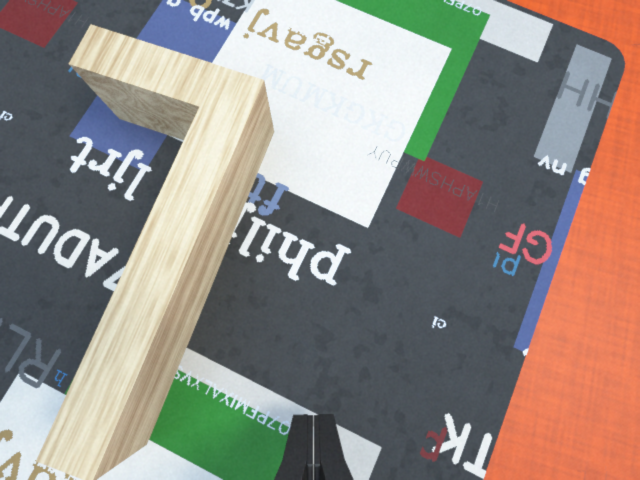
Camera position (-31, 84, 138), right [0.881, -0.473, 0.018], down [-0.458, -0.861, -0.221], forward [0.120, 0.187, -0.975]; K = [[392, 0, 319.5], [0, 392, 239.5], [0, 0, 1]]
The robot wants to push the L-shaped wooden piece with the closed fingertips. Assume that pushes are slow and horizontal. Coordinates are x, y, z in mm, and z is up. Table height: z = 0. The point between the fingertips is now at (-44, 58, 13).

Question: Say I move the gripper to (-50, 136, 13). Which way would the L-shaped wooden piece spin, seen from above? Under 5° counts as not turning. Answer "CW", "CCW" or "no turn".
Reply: no turn

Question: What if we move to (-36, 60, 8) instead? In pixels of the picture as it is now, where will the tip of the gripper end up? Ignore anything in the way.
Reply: (335, 406)

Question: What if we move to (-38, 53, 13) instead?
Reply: (341, 433)
